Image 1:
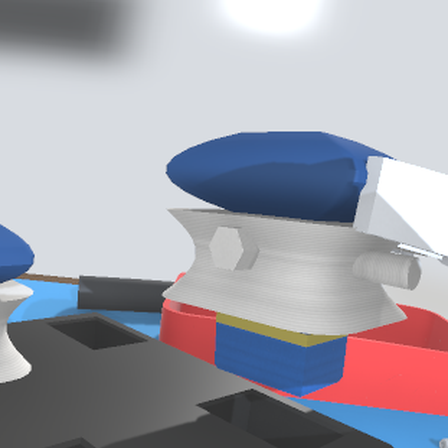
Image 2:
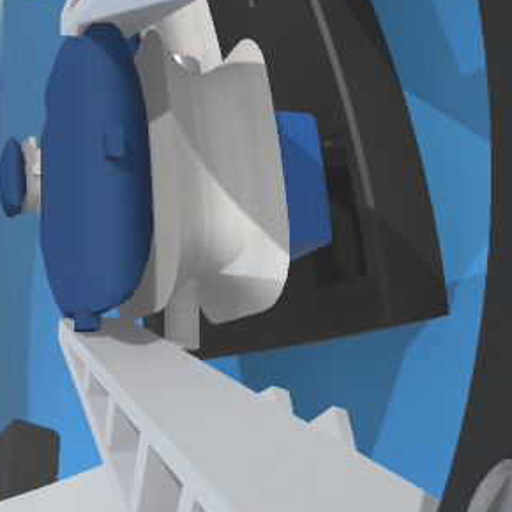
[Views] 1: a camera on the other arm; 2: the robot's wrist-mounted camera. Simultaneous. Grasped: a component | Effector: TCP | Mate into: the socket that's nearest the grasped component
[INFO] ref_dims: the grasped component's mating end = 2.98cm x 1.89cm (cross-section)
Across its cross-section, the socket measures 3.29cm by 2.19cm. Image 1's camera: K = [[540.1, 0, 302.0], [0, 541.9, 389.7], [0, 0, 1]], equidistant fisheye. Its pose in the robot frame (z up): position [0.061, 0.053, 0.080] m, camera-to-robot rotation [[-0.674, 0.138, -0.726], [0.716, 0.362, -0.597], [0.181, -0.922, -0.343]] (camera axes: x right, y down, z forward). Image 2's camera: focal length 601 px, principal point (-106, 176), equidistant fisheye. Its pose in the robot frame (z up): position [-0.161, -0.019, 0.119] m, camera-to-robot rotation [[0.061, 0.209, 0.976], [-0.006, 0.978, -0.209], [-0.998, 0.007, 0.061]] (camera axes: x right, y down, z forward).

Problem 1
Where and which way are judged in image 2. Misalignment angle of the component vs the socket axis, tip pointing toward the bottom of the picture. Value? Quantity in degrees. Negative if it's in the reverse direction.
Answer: 3
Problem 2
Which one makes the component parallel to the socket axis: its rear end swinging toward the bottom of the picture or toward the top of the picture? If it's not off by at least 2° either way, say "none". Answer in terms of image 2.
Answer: down
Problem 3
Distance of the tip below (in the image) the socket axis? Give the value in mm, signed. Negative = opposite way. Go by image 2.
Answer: -6
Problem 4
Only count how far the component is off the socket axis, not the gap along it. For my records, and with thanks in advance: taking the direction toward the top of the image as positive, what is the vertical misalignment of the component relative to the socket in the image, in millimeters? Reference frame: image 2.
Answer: +6 mm
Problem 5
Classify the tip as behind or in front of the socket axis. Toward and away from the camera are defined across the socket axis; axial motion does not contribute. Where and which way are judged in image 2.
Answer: in front
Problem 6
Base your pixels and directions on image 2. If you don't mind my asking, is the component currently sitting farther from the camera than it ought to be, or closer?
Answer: closer
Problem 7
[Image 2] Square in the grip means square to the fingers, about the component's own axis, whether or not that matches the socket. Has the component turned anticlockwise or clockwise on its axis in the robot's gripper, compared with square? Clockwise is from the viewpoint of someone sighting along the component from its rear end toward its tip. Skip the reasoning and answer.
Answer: anticlockwise
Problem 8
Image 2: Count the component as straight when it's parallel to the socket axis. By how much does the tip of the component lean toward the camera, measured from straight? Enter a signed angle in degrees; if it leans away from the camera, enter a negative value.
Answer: 4°
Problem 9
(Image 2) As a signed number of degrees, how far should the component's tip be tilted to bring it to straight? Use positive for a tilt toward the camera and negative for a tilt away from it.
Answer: -4°
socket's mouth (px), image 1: (272, 419)
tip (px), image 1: (277, 374)
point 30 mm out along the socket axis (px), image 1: (292, 309)
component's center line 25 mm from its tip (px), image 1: (285, 283)
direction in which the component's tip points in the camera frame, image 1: [-0.09, 0.94, 0.34]
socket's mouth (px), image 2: (327, 215)
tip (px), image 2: (305, 190)
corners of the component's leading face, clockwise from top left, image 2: (281, 147), (315, 118), (332, 240), (292, 258)
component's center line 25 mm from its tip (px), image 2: (212, 185)
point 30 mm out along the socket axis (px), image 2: (226, 219)
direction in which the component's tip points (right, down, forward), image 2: [0.99, 0.05, -0.13]
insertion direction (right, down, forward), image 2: [1.00, -0.01, -0.06]
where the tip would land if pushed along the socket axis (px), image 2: (336, 189)
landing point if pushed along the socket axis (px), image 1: (271, 408)
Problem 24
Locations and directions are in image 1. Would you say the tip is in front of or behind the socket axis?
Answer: behind
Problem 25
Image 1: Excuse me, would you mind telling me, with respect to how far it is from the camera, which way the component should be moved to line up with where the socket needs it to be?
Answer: Nearer the camera
